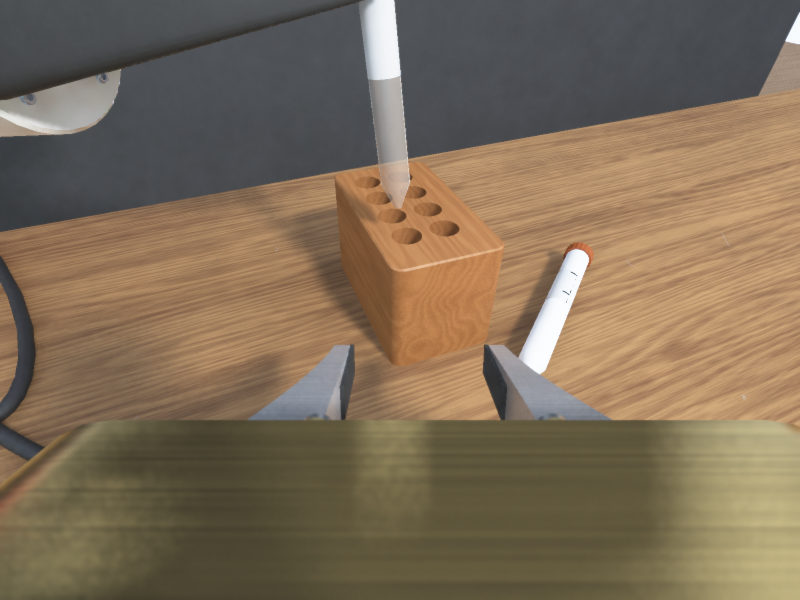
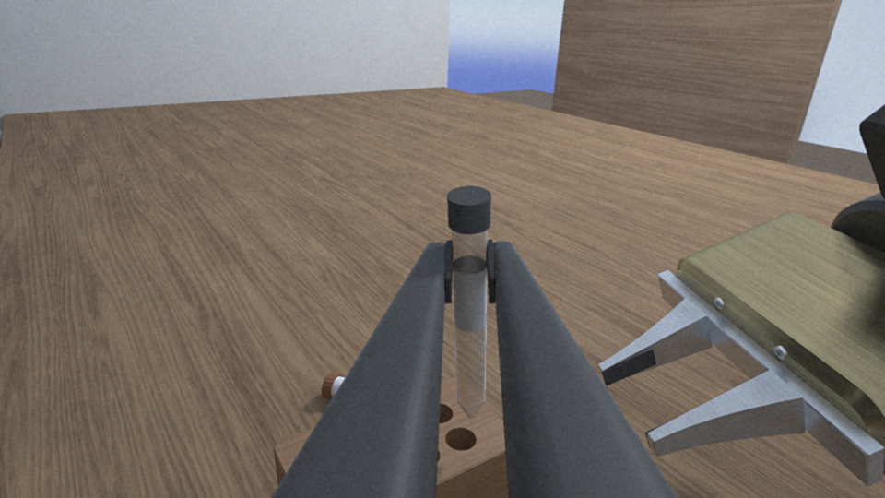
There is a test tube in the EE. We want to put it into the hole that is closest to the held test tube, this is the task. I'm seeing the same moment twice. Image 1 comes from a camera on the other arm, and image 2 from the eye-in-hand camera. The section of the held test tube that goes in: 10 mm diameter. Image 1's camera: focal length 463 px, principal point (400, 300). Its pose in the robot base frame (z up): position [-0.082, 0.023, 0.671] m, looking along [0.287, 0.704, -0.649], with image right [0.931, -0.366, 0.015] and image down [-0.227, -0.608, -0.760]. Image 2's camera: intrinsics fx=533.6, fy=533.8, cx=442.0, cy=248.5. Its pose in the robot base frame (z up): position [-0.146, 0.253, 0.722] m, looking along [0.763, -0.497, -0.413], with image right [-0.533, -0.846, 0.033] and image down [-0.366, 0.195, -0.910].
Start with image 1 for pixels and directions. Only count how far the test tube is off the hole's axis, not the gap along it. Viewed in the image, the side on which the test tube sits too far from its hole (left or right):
Left
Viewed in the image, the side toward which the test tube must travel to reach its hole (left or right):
Right
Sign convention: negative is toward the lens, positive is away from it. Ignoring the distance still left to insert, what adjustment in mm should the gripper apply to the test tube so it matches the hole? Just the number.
2.5
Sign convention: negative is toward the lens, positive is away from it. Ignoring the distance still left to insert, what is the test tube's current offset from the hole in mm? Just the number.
-2.5
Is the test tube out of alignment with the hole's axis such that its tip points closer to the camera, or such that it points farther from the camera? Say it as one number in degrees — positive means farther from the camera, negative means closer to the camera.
-5.1
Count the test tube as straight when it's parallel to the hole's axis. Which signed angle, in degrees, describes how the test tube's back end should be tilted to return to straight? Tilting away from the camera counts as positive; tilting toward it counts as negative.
-5.1°
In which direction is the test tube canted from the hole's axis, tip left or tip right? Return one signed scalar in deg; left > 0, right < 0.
-6.5
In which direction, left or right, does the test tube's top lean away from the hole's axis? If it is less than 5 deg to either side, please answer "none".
Left
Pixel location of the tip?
(398, 207)
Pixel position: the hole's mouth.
(406, 235)
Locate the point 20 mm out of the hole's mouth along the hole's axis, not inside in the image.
(408, 187)
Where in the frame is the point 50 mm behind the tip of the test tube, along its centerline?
(381, 51)
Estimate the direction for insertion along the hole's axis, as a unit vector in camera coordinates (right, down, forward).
[-0.01, 0.76, 0.65]
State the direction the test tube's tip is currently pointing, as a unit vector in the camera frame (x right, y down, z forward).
[0.10, 0.81, 0.57]
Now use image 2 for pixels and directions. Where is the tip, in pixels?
(471, 415)
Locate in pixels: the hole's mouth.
(460, 438)
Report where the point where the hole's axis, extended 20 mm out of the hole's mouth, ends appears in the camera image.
(463, 396)
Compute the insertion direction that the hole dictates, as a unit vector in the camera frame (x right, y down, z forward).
[-0.03, 0.91, 0.41]
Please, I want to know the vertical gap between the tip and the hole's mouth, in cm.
1.37 cm
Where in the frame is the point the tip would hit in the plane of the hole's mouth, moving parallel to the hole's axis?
(469, 444)
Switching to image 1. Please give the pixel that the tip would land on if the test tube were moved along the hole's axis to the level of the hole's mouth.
(397, 239)
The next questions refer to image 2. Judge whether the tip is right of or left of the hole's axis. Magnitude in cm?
Right, 0.33 cm
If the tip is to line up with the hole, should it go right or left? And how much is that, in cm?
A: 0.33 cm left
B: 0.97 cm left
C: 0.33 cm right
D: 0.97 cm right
A
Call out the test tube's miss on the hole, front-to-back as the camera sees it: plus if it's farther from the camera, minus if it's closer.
-2.7 mm
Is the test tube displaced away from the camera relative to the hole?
No
